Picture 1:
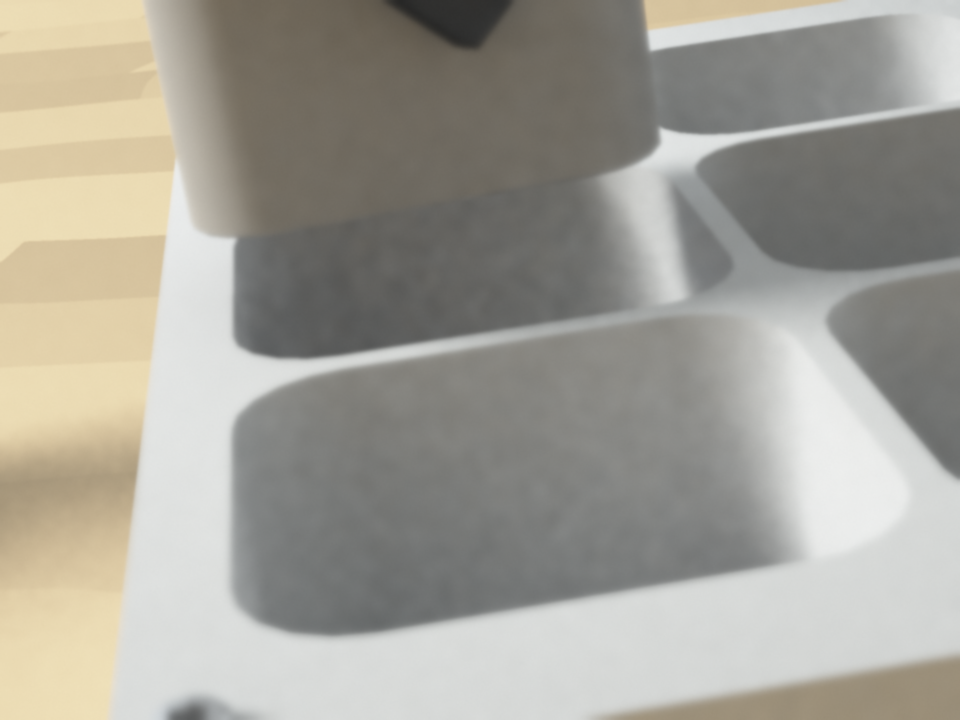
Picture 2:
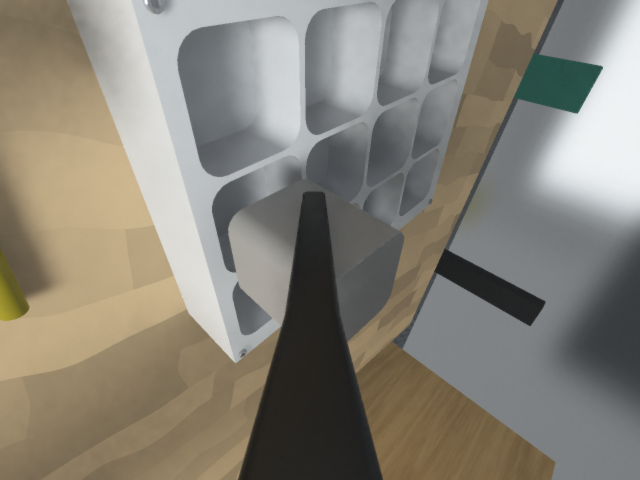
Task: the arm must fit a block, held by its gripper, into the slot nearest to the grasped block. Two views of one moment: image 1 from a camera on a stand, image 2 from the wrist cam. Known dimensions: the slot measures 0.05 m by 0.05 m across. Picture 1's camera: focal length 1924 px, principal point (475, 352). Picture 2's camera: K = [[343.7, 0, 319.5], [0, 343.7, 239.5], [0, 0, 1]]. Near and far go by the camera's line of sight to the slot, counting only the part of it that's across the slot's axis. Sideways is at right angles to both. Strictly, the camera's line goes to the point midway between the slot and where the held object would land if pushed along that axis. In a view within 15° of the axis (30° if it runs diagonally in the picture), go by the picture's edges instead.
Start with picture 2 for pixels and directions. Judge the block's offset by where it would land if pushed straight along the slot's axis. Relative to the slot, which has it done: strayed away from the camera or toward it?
toward

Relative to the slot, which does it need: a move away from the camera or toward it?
away

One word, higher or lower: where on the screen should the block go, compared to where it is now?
higher

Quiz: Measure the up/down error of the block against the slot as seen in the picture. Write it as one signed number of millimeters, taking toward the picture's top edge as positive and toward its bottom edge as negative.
-4.4 mm

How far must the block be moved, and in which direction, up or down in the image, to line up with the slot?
4.4 mm up
